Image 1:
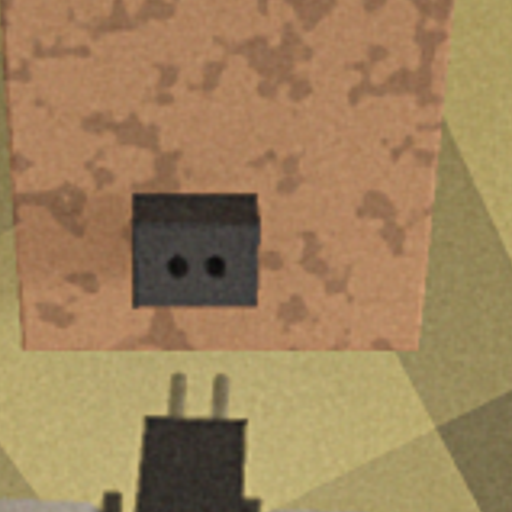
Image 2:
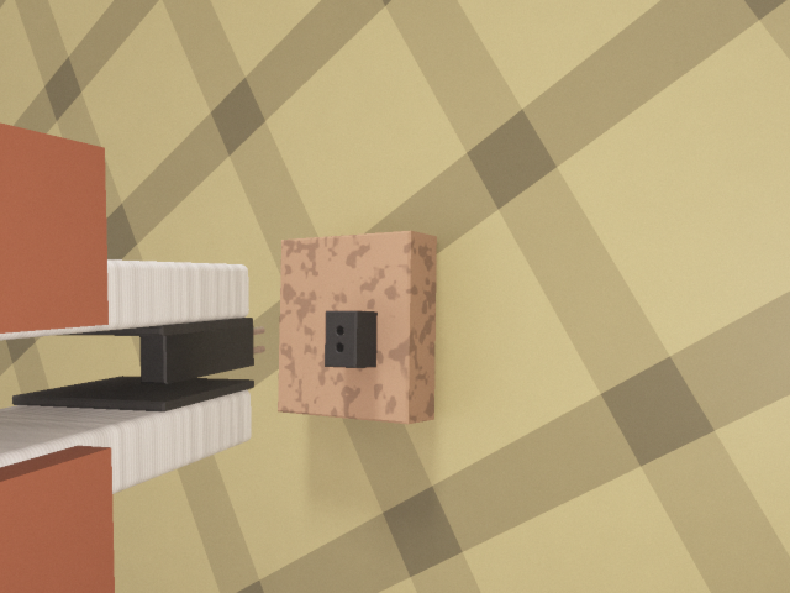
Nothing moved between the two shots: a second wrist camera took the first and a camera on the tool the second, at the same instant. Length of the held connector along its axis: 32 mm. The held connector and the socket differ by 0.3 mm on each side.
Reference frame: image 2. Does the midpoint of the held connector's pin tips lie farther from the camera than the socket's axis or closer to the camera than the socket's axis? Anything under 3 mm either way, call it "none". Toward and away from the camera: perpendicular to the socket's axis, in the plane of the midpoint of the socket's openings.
none

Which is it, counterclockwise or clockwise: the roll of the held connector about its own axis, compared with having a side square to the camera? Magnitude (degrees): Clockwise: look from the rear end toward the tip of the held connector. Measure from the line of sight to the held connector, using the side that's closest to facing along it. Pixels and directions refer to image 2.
8 degrees clockwise

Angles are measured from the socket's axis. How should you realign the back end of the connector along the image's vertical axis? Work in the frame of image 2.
Tilt it up

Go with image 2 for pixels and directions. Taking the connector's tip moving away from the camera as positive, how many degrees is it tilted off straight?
14°

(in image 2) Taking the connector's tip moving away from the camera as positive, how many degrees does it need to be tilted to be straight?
-14°
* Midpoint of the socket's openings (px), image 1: [195, 267]
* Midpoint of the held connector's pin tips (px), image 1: [200, 379]
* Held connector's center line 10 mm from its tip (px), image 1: [193, 465]
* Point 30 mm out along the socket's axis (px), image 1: [202, 418]
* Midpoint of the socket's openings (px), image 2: [339, 339]
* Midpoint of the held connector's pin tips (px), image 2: [261, 339]
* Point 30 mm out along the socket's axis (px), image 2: [235, 339]
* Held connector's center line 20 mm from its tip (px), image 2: [200, 348]
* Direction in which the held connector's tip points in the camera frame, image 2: [0.32, -0.02, 0.95]
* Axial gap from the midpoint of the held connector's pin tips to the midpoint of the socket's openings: 23.4 mm
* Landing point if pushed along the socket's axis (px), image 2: [339, 339]
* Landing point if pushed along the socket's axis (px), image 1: [194, 267]

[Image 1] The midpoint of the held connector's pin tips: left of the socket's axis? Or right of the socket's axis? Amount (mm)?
0.1 mm left
